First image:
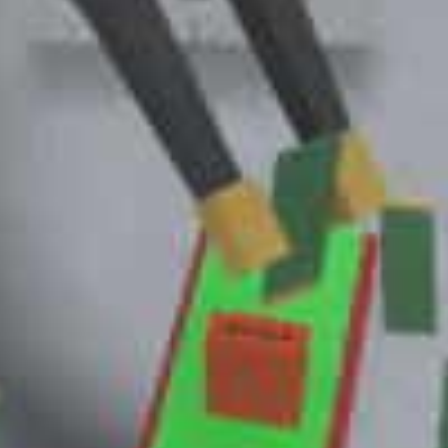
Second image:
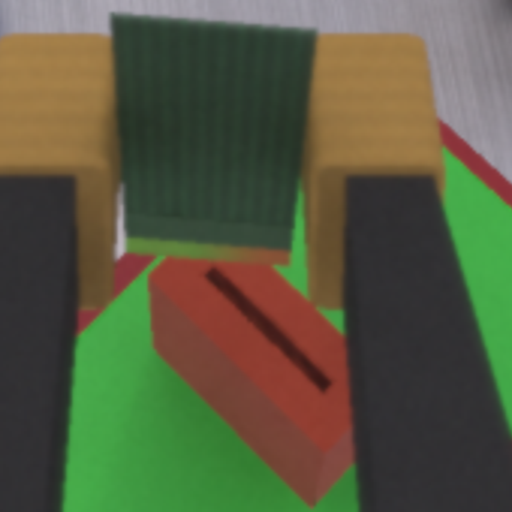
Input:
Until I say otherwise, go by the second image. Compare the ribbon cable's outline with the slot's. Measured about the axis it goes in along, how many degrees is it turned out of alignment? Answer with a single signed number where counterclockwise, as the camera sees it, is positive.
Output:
+40 degrees
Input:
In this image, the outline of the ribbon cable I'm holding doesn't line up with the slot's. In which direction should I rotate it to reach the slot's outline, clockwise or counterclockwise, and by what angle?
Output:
Clockwise, 40°.
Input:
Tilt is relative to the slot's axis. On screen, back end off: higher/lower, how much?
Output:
Higher, 3°
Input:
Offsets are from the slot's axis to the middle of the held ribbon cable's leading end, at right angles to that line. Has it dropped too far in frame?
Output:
No
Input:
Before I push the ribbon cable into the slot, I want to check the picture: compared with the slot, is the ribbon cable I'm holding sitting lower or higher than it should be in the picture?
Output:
higher
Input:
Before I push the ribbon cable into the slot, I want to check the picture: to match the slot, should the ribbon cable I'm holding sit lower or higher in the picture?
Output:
lower
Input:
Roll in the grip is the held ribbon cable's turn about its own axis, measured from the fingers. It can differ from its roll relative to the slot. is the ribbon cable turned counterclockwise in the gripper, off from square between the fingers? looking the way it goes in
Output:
no
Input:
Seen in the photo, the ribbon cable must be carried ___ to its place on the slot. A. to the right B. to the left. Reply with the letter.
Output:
A
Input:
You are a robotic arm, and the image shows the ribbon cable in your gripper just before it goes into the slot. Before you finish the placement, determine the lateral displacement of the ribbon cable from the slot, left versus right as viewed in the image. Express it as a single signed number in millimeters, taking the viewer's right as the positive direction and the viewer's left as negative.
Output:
-5.4 mm
